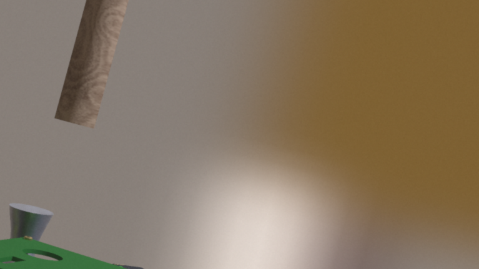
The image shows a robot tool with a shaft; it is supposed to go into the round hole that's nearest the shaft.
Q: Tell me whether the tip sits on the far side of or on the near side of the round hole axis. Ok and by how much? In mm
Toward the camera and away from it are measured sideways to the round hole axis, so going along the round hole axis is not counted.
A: Can't tell exactly from this view: somewhere between 7.0 mm to the near side and 7.0 mm to the far side. A closer look or another angle would help.
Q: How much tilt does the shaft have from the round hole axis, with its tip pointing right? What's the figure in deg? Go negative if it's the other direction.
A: -2
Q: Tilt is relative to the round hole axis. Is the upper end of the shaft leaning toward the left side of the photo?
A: No
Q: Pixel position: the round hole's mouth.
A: x=42, y=254
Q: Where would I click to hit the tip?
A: x=74, y=123
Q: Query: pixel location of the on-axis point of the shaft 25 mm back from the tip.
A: x=84, y=86
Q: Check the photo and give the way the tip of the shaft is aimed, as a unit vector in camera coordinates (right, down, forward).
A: [-0.26, 0.97, -0.03]
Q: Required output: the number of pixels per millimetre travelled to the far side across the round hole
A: 0.3
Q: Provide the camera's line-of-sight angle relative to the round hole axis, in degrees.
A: 79
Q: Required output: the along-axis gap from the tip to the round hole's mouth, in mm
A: 88.9
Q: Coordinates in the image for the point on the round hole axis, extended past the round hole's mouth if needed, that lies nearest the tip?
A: x=73, y=123
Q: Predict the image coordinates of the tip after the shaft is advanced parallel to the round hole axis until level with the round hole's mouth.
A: x=43, y=254
